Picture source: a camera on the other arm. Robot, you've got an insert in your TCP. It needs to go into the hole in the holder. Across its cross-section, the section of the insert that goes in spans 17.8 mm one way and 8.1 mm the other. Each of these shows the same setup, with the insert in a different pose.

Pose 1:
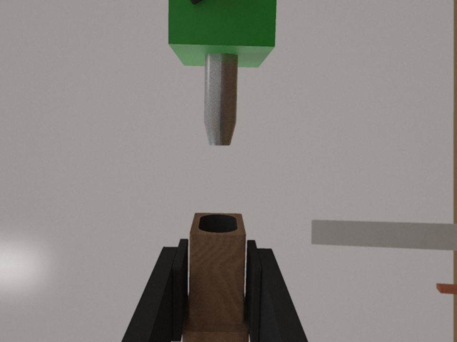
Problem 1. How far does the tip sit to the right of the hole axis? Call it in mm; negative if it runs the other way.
0
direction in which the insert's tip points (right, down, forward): [-0.02, 0.99, 0.13]

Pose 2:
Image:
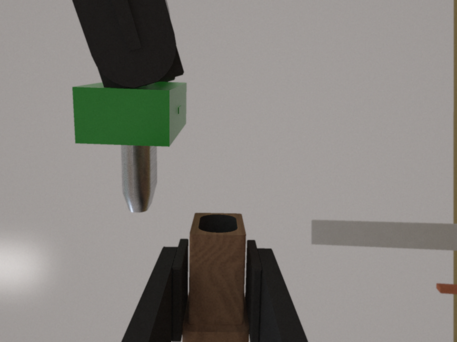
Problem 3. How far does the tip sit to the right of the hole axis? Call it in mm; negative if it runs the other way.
-22
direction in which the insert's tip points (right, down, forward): [-0.04, 0.97, 0.25]

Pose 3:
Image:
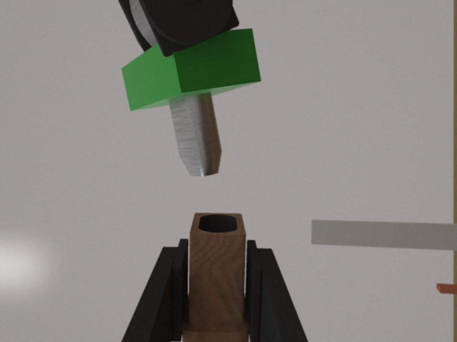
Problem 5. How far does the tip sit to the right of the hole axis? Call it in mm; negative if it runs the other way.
-4
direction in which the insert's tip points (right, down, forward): [0.18, 0.98, 0.12]

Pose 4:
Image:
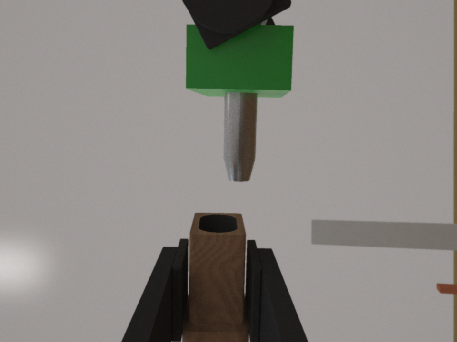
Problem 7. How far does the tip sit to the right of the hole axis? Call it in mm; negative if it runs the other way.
5
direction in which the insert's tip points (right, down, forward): [-0.02, 0.99, 0.13]
